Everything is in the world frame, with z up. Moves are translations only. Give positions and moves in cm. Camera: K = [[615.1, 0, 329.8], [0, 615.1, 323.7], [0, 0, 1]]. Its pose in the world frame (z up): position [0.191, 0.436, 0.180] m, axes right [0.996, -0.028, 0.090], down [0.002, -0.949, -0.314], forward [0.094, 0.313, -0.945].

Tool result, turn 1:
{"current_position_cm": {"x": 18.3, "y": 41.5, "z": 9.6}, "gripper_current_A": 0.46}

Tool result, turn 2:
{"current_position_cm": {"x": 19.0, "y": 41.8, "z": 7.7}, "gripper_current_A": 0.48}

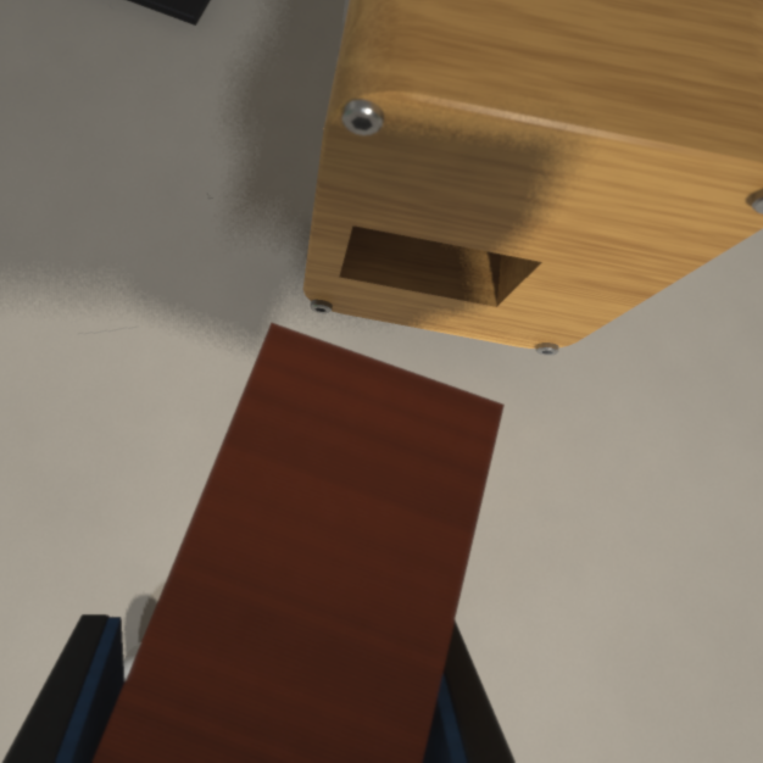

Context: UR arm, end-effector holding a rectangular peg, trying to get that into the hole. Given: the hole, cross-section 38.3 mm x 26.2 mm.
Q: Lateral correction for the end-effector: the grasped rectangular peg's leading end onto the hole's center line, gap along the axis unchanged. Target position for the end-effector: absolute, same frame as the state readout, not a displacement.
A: {"x": 20.1, "y": 41.6, "z": 5.5}
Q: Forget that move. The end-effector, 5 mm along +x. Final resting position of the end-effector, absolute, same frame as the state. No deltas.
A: {"x": 19.5, "y": 41.8, "z": 7.7}
